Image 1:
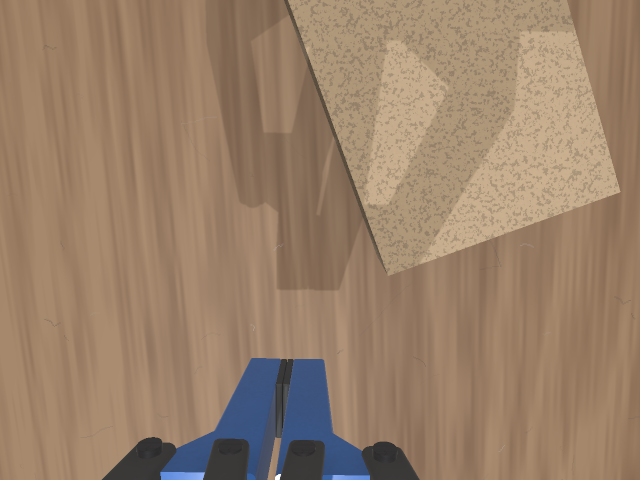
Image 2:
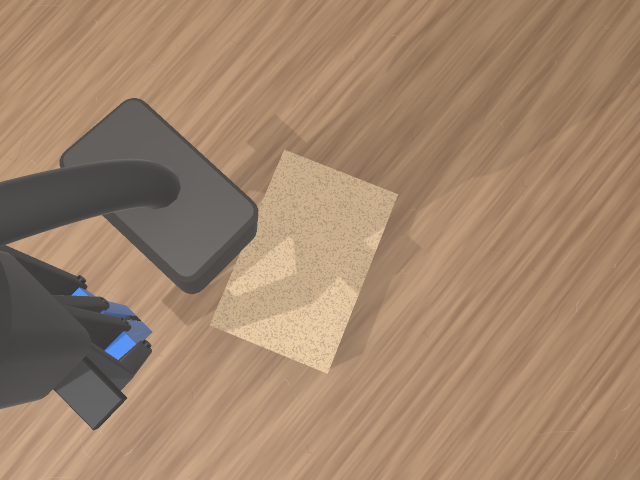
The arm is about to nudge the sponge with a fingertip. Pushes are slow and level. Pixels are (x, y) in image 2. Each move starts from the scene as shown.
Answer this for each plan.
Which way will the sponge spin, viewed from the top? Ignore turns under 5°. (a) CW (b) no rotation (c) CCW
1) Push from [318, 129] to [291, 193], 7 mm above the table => c
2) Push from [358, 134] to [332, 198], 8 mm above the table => b
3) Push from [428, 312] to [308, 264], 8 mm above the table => b
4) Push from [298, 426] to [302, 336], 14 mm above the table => b
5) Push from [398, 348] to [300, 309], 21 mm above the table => a
